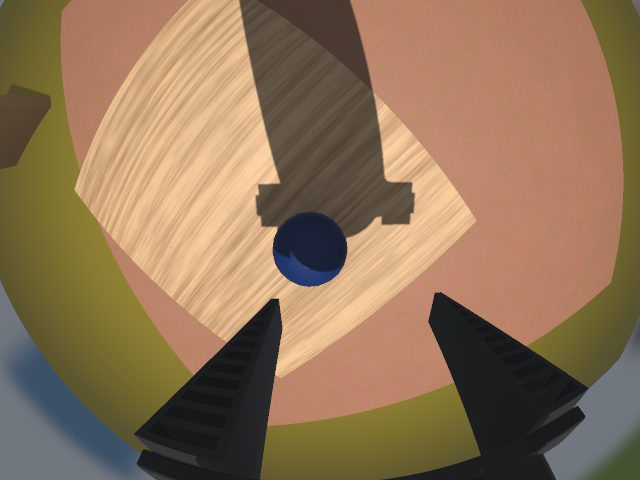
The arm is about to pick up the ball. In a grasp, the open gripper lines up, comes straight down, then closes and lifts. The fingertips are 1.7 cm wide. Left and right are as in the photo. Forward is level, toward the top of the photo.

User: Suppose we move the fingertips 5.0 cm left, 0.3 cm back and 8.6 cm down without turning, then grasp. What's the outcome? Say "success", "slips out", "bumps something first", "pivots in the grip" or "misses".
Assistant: bumps something first
